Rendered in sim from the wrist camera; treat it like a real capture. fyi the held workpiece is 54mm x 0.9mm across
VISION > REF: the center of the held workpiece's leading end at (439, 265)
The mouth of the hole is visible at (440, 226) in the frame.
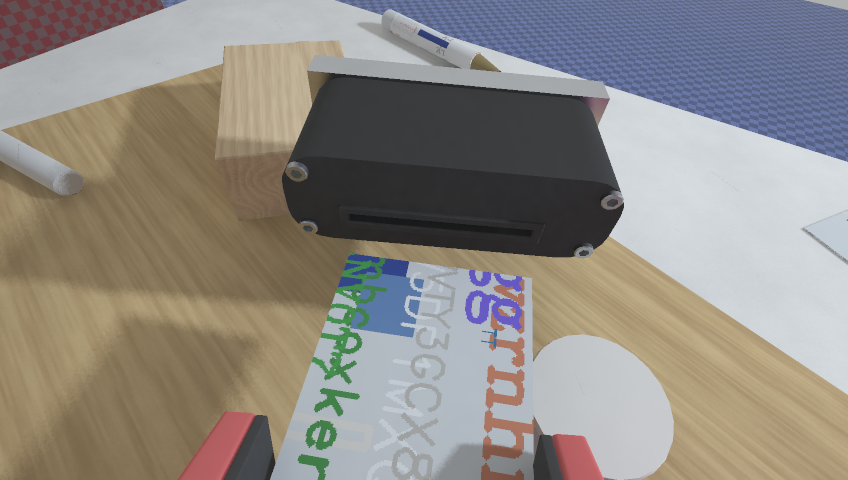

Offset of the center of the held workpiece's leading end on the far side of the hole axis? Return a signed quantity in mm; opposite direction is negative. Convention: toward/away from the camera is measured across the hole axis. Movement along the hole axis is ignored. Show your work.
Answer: Leading end at (439, 265), hole at (440, 226)
Gap along the axis ≈ 11.5 mm
Pushed straight in, it lands at (440, 236)
Its miss has a component of 9.9 px further from the camera
Scale that way ≈ 2.17 px/mm
Offset = 9.9 / 2.17 = 4.6 mm
=> 4.6

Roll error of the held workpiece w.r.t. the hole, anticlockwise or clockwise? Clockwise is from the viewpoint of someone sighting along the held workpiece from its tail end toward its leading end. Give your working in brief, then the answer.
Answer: Across its leading end, its midline runs from (354, 254) to (526, 277)
Matched to the hole, that would run from (354, 251) to (525, 280)
So it's rolled about 3° anticlockwise
=> Anticlockwise

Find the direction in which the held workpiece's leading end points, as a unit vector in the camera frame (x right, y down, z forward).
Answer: [0.16, -0.75, 0.64]

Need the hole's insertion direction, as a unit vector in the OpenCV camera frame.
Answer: [0.06, -0.76, 0.65]

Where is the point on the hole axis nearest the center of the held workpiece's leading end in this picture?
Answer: (439, 256)
